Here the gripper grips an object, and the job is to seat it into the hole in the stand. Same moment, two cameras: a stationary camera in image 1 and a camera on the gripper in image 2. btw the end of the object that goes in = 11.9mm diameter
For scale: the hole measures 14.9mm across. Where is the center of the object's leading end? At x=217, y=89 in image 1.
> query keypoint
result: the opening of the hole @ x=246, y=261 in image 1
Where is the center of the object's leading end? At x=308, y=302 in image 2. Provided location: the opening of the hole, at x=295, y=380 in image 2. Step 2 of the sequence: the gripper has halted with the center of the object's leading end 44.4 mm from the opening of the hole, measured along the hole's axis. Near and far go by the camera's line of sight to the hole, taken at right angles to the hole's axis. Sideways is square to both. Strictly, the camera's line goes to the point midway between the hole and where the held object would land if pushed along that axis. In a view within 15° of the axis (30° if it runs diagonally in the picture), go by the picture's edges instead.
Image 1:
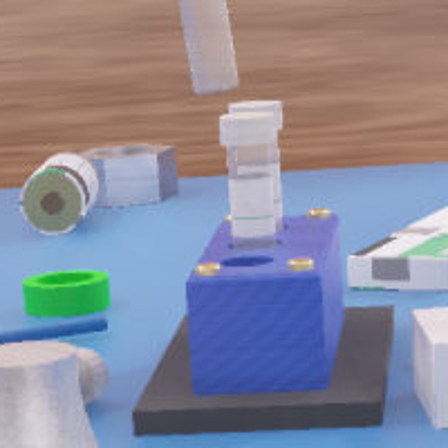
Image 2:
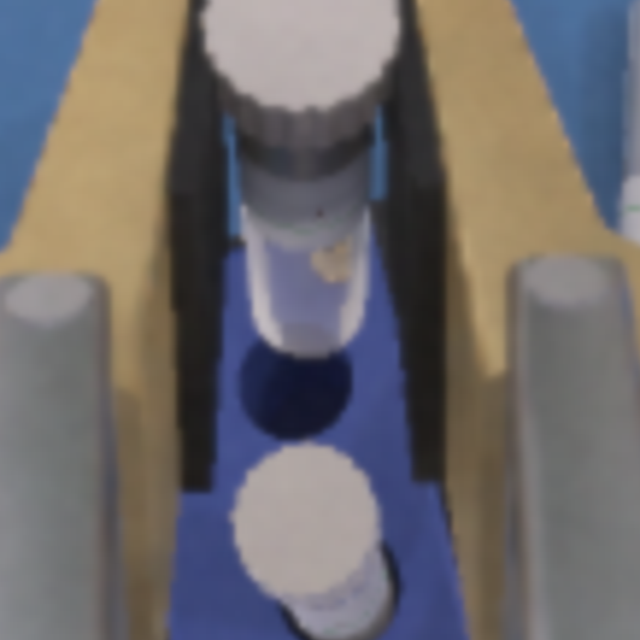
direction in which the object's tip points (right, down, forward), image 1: [0.18, 0.95, 0.25]
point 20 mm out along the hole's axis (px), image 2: x=274, y=330
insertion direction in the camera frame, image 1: [0.08, 0.95, 0.29]
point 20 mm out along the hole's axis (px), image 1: x=241, y=185
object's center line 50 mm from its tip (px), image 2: x=303, y=94
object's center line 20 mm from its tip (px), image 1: x=204, y=12
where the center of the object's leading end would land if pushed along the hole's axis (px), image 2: x=349, y=420
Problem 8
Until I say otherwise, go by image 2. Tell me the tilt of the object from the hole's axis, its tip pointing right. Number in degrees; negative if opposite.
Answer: -6
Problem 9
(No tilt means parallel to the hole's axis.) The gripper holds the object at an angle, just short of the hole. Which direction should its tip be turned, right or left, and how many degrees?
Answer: Right, 6 degrees
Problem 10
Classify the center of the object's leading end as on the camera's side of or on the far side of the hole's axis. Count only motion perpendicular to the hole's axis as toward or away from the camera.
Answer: camera's side
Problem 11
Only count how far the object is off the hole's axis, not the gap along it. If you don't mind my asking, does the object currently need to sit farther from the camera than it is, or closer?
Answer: farther
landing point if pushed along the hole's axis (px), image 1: x=227, y=257
